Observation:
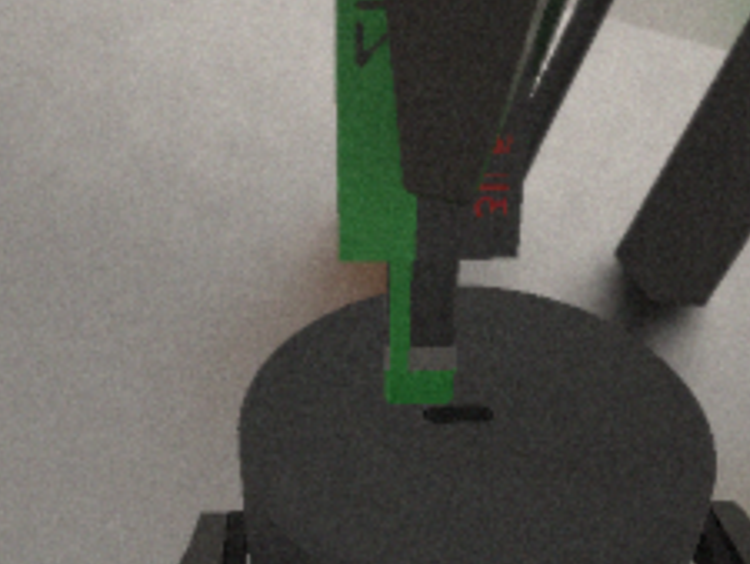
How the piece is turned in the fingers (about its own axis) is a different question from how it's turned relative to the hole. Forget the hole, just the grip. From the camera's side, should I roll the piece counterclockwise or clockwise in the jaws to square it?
clockwise
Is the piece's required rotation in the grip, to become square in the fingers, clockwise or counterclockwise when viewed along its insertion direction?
Clockwise
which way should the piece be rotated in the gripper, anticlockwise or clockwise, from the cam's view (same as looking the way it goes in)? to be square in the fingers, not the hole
clockwise
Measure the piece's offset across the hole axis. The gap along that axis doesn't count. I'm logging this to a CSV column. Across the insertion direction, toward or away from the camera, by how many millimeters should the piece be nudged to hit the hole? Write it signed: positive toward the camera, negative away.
-8
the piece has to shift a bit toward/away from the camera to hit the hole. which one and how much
away, 8 mm
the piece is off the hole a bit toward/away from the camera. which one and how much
toward, 8 mm
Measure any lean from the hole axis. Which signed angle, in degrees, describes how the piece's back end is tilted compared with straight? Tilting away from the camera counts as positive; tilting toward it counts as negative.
+8°
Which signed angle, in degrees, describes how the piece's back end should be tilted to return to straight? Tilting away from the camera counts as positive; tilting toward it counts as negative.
-8°
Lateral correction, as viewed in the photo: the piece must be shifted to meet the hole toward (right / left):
Right
